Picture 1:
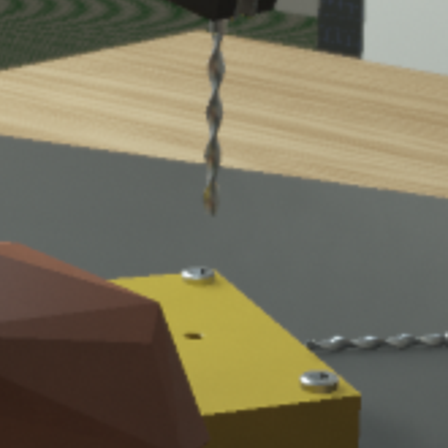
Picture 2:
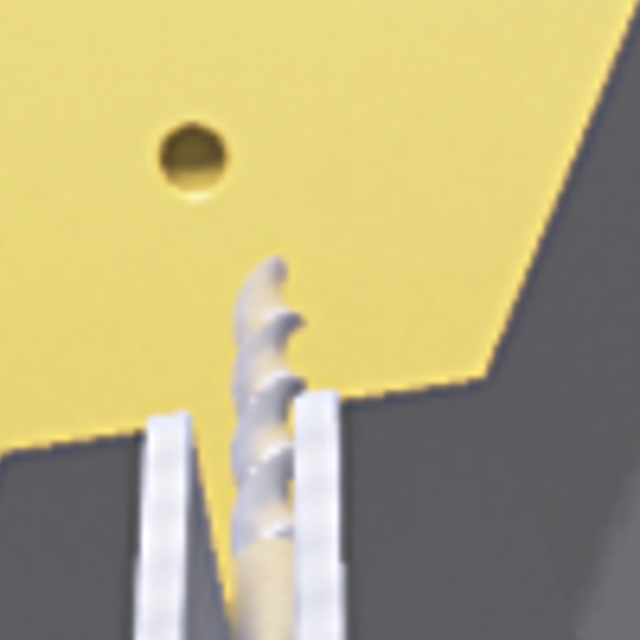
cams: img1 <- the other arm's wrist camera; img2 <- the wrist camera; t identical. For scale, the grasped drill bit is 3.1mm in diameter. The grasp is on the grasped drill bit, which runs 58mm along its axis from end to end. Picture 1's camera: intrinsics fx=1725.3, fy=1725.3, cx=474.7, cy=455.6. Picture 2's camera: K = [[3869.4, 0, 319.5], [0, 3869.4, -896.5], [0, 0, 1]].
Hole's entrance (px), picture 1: [194, 335]
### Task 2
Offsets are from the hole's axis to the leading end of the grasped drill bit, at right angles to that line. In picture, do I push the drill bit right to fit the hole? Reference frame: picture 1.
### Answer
No
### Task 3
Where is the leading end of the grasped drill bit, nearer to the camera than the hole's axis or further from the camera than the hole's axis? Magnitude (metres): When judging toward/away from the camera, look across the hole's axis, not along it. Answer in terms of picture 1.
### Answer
0.004 m further
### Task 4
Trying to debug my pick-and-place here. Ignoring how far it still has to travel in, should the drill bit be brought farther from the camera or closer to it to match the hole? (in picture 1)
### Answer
Closer
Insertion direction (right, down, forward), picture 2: [0.03, -0.02, 1.00]
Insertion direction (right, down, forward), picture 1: [-0.07, 0.91, 0.40]
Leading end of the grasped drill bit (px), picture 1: [210, 214]
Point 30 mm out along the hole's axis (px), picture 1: [195, 176]
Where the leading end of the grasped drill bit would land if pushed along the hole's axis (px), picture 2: [285, 143]
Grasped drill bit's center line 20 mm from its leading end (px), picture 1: [214, 103]
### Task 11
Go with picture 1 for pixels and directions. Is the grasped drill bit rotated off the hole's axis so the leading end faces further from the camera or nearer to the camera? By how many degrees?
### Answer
2 degrees nearer
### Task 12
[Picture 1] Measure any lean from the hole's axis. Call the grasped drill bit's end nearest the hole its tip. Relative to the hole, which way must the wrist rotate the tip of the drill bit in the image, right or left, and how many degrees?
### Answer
Right, 2 degrees
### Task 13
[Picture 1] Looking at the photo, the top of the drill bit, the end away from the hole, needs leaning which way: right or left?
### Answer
left
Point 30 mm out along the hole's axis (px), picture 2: [151, 372]
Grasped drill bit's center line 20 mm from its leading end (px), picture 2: [271, 454]
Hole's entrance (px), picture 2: [193, 161]
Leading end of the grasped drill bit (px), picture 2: [268, 289]
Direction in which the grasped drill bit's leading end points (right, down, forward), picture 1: [-0.09, 0.93, 0.37]
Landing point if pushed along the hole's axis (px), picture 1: [209, 328]
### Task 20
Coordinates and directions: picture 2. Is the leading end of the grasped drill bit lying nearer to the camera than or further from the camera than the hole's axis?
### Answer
Nearer
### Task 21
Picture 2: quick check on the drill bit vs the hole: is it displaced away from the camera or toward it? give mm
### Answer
toward the camera, 2 mm
